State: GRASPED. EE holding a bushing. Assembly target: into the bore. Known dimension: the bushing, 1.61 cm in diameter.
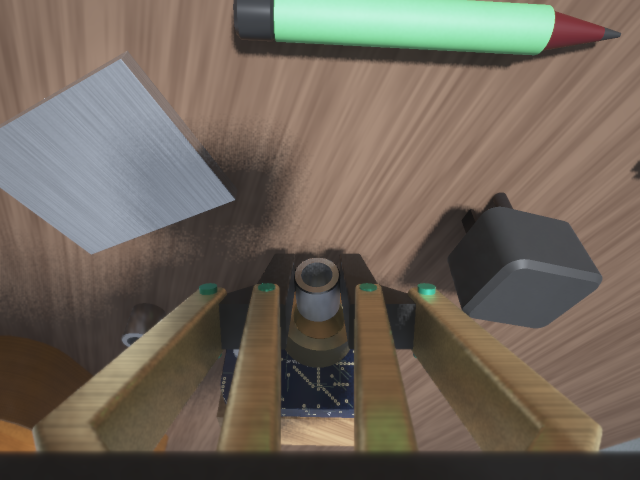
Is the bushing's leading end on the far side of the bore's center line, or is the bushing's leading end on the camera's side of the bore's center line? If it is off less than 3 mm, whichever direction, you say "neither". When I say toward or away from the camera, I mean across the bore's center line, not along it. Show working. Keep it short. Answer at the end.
Leading end at (318, 302), bore at (319, 314)
Gap along the axis ≈ 7.8 mm
Pushed straight in, it lands at (317, 314)
Its miss has a component of 0.4 px away from the camera
Scale that way ≈ 2.21 px/mm
Offset = 0.4 / 2.21 = 0.2 mm
Answer: neither

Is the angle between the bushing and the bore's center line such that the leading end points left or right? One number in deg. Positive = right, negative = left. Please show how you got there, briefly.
Leading end at (318, 302)
10 mm back along its center line: (317, 286)
If it were straight, that would be at (320, 287)
The difference has a component of 2.6 px left
At about 2.81 px/mm, that's 2.6 / 2.81 = 0.9 mm
Its back end leans asin(0.9 / 10) = 5° that way, so its leading end points right
Answer: 5
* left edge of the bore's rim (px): (294, 311)
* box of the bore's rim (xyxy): [293, 293, 344, 337]
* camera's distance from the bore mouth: 15.4 cm
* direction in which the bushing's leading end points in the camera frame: [0.03, 0.69, 0.73]
